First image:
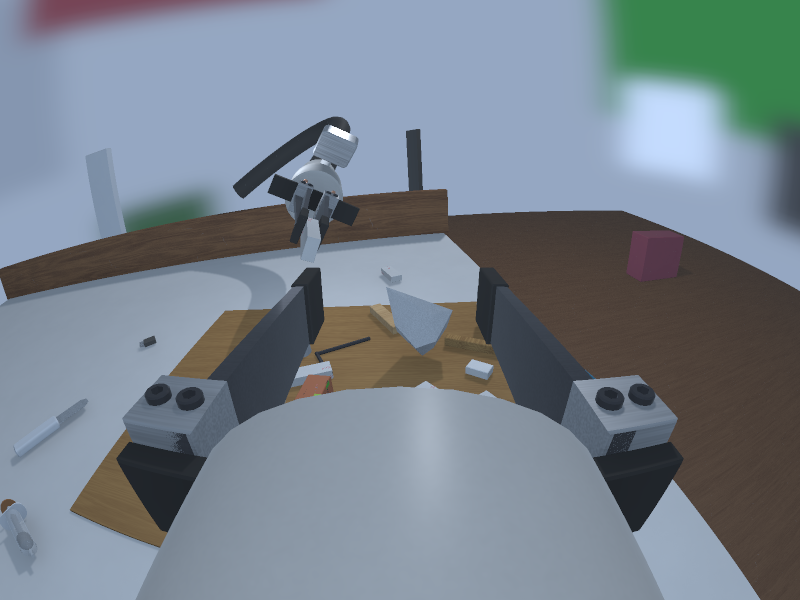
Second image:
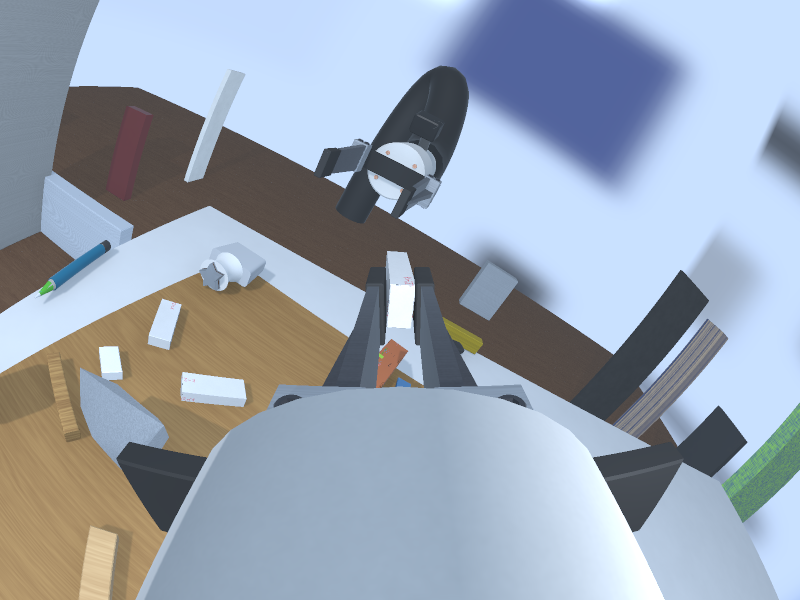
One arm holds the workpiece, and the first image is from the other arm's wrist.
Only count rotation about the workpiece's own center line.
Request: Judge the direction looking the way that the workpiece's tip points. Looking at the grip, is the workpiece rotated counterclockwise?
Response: no
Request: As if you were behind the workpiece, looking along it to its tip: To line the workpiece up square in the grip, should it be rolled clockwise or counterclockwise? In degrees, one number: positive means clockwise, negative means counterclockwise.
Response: -5
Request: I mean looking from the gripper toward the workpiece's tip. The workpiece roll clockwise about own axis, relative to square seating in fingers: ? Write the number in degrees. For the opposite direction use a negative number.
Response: 5
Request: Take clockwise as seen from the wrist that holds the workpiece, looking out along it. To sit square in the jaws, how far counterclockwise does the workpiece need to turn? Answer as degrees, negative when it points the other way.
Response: 5
